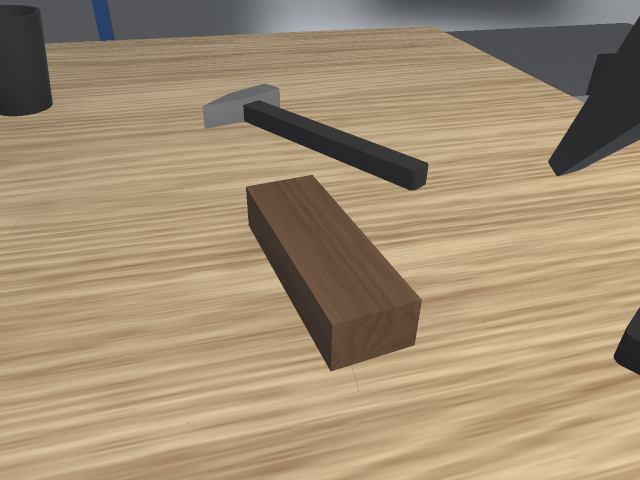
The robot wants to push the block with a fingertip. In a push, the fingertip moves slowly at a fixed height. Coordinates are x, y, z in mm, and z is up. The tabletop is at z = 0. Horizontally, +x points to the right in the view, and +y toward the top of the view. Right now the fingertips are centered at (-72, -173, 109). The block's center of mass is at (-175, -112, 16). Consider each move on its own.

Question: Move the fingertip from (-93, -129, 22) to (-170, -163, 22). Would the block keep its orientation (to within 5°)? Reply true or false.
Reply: false

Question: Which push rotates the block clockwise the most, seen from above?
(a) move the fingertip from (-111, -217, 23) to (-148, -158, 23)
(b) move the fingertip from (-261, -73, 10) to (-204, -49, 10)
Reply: (b)

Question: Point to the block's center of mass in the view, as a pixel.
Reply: (319, 256)

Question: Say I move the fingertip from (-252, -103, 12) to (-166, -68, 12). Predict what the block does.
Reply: It slides, and turns clockwise by about 40° (seen from above).

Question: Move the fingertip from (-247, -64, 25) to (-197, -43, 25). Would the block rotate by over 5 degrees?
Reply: Yes.

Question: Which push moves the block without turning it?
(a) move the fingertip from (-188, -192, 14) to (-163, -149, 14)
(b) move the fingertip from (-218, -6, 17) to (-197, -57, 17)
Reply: (b)
